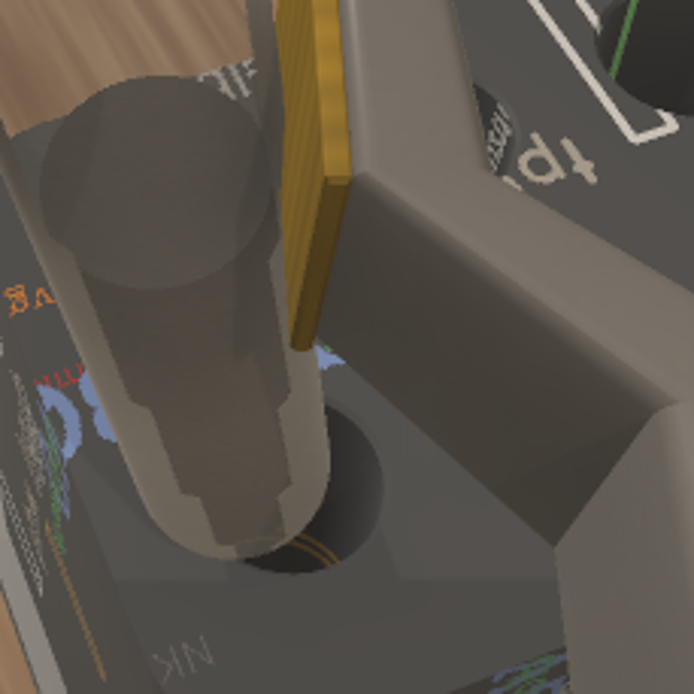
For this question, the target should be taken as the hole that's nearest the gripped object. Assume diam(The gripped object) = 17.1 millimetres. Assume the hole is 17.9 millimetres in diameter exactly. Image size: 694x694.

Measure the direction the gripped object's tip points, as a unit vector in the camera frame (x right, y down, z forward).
[0.14, 0.53, 0.83]

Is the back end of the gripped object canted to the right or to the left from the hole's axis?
left

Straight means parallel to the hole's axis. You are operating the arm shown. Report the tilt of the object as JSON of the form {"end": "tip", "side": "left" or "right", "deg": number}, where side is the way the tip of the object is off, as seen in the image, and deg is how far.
{"end": "tip", "side": "right", "deg": 6}

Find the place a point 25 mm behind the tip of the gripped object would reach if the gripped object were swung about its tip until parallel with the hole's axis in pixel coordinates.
(245, 307)

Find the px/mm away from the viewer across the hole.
10.0

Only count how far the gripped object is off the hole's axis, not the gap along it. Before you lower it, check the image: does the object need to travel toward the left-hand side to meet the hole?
No

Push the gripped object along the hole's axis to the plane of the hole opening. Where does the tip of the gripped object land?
(229, 508)

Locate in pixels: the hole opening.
(287, 477)

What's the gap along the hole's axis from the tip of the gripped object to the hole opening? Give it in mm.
8.5 mm

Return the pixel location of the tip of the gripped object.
(232, 463)

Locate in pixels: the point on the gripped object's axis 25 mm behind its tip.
(205, 364)

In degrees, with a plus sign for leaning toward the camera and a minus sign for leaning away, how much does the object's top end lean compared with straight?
+12°

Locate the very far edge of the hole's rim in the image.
(295, 392)

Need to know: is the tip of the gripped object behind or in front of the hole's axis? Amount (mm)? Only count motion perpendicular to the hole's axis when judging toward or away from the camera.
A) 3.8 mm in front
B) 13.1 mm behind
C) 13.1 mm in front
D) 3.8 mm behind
A

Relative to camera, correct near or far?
Far
